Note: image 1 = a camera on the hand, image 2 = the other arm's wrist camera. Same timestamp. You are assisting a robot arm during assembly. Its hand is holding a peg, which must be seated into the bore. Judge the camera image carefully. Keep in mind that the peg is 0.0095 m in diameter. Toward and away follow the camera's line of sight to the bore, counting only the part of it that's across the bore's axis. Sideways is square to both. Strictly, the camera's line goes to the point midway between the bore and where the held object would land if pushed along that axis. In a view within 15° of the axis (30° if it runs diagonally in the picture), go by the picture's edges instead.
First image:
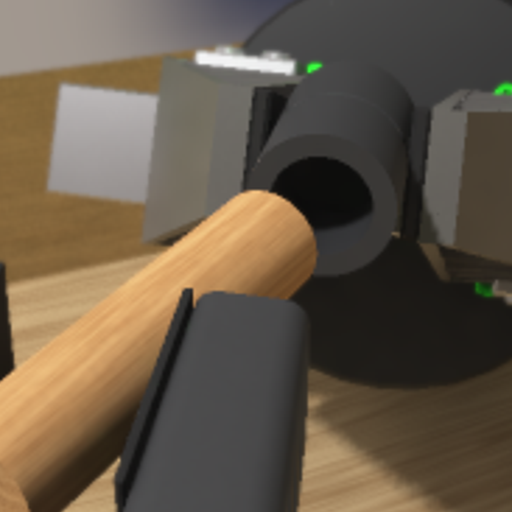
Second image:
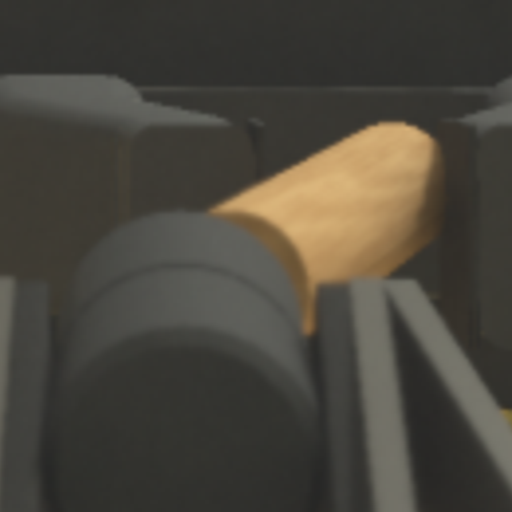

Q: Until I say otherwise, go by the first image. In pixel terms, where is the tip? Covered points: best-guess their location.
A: [267, 241]
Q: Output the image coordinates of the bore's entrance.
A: [320, 206]
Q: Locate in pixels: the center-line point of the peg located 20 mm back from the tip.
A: [145, 347]
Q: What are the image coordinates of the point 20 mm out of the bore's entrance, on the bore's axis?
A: [286, 299]
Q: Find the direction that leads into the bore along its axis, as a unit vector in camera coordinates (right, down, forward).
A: [0.04, -0.23, 0.97]
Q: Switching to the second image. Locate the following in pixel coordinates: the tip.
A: [234, 288]
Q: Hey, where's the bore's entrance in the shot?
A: [180, 332]
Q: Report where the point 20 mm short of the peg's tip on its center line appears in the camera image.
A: [318, 235]
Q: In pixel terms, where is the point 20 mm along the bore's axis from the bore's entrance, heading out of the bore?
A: [177, 244]
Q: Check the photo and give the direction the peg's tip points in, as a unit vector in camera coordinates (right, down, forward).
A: [-0.31, -0.04, -0.95]
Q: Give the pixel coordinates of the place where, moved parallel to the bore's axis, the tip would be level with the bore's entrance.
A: [238, 332]
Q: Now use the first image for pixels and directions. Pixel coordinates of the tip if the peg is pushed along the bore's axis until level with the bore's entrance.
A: [284, 201]
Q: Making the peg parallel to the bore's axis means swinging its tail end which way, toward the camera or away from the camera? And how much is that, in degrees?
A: 10° toward
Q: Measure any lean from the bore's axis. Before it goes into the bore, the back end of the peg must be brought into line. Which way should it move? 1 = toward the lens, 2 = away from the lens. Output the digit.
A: 1
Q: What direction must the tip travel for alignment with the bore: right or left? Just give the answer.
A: right
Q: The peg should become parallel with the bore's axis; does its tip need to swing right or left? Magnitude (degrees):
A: 16° left
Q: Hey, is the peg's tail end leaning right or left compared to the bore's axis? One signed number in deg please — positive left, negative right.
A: 16
